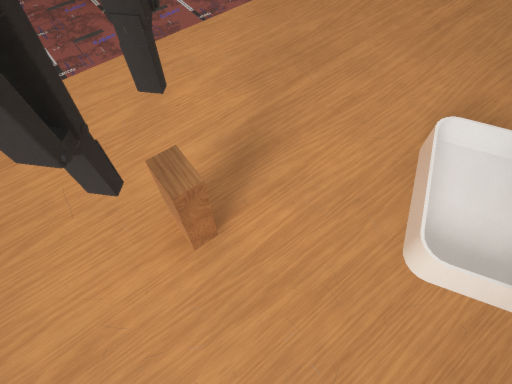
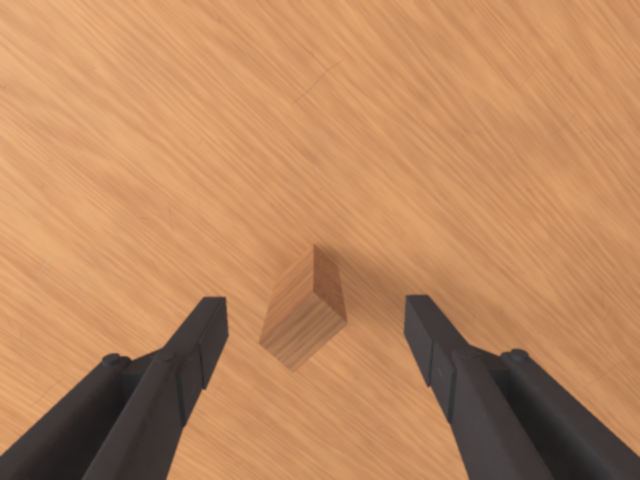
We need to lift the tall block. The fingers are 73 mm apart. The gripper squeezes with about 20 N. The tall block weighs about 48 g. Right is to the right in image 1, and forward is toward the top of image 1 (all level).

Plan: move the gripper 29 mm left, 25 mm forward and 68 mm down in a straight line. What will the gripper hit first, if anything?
Nothing
